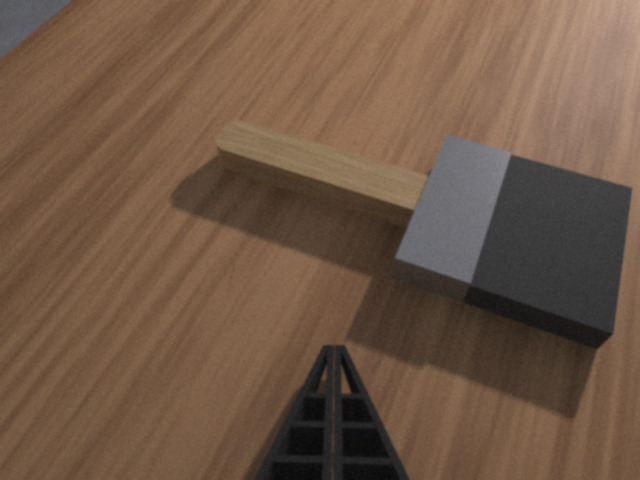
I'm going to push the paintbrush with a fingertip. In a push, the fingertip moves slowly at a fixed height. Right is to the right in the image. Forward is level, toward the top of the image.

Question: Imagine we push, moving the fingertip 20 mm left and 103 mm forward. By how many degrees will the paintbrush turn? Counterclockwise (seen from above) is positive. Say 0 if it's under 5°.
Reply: -16

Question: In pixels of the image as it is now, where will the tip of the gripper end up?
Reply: (284, 127)

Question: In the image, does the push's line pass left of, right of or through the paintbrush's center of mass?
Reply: Left of it
